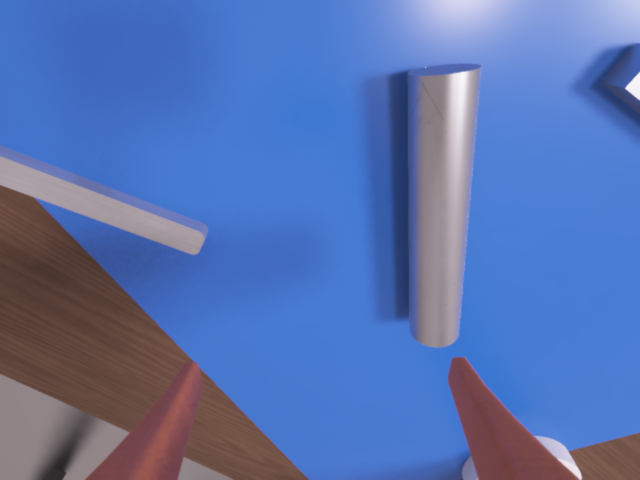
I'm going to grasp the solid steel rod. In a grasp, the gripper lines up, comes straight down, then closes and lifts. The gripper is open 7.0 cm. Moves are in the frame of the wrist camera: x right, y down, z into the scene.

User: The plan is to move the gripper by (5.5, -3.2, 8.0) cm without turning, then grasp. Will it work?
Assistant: No

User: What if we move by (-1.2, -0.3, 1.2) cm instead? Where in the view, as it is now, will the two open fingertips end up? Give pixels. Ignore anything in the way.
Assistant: (174, 348) and (397, 344)

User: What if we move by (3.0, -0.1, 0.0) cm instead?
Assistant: (306, 370) and (556, 365)

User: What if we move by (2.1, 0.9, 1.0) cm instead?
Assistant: (277, 389) and (504, 385)

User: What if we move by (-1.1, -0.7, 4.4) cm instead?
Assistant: (208, 316) and (384, 312)

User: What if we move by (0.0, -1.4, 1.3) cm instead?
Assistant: (213, 312) and (434, 308)

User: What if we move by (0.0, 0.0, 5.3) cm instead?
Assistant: (240, 328) and (406, 325)

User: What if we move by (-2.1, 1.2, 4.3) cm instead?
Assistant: (182, 364) and (359, 361)

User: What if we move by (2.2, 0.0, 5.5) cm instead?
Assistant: (292, 327) and (456, 324)
